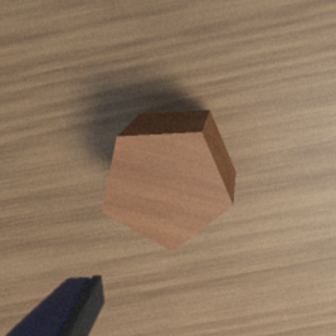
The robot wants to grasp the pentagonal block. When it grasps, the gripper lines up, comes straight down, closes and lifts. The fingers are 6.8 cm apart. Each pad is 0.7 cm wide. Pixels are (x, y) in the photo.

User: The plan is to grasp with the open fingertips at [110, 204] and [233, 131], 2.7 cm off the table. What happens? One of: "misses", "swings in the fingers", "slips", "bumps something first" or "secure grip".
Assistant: secure grip
